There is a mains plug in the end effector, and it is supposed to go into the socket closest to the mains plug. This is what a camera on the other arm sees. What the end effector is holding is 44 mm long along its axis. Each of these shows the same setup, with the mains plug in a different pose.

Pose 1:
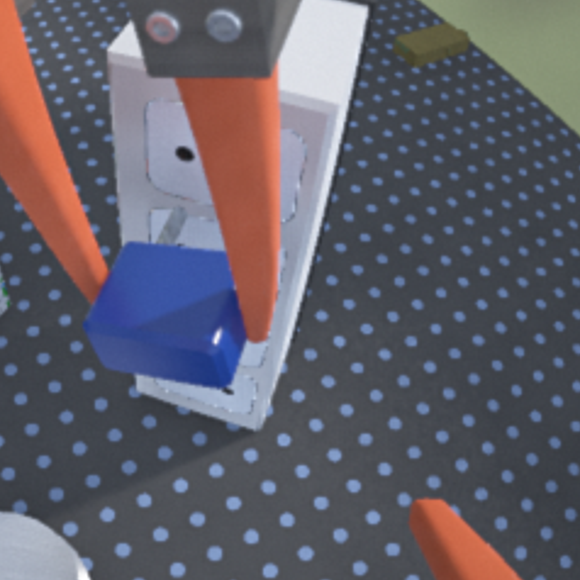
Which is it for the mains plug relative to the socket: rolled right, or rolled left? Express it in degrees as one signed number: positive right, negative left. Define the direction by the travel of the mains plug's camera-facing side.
-14

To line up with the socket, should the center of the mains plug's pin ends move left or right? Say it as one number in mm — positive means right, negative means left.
-4.1

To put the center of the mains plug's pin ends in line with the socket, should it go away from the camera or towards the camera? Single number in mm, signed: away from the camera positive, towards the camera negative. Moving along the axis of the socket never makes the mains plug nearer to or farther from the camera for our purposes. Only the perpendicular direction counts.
-10.0

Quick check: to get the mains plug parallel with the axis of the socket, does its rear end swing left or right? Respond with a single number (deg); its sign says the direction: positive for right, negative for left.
-1

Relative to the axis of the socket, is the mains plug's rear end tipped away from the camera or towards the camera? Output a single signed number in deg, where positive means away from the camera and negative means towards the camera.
0
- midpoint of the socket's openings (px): (221, 163)
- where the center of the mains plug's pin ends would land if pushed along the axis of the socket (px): (224, 195)

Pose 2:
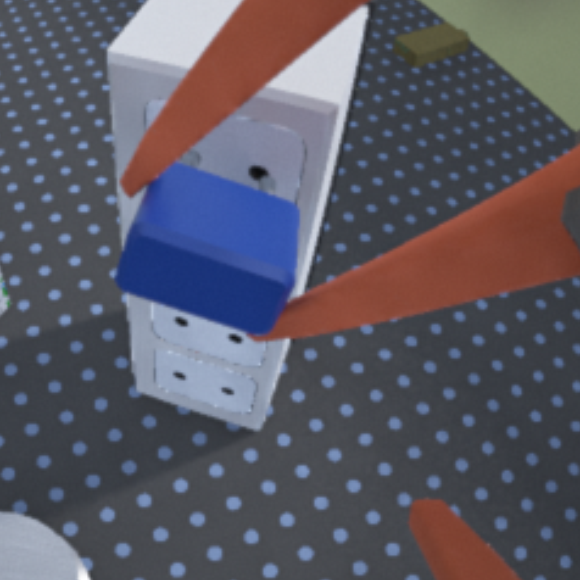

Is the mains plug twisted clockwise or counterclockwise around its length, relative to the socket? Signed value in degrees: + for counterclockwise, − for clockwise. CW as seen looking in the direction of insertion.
-12

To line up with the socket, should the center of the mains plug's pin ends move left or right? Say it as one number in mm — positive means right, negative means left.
-2.6

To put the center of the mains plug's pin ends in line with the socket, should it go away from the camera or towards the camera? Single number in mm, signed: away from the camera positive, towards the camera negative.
3.5

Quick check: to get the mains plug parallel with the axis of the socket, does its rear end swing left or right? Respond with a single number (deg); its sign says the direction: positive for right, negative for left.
-5

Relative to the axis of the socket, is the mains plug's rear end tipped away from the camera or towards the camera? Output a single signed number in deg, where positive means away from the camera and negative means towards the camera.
-16
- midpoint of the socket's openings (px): (221, 163)
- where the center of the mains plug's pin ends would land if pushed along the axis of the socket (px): (235, 159)

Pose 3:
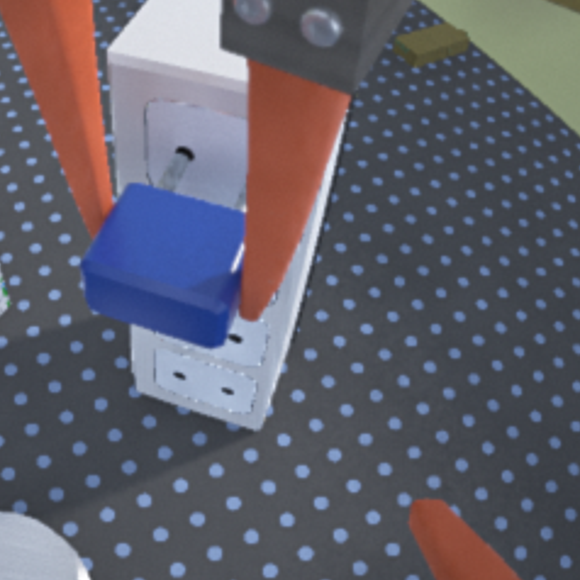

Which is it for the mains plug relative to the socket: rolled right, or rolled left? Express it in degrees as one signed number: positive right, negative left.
0

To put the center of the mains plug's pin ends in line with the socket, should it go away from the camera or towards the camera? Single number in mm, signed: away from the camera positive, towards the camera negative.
0.3

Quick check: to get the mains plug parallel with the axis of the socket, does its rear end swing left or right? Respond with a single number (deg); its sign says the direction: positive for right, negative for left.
0

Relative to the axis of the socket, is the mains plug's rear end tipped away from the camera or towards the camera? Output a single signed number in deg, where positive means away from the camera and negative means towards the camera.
0
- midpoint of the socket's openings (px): (221, 163)
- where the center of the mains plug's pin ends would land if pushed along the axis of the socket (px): (221, 162)
